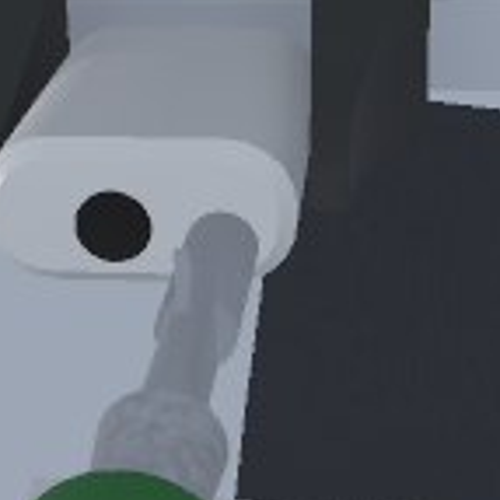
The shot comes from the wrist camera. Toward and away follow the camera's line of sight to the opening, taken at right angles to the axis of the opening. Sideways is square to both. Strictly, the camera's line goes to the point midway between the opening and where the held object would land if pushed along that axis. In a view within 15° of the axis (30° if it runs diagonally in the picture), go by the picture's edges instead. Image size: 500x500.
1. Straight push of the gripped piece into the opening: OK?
No. Shift the gripped piece 12.5 mm left and 9.7 mm to the far side. Then guide it straight in.
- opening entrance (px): (113, 226)
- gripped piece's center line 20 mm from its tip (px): (197, 328)
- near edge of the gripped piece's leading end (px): (233, 214)
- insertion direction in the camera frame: [0.07, -0.34, 0.94]
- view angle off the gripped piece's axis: 25°
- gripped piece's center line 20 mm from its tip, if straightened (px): (197, 334)
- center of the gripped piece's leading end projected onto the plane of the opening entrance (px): (236, 193)
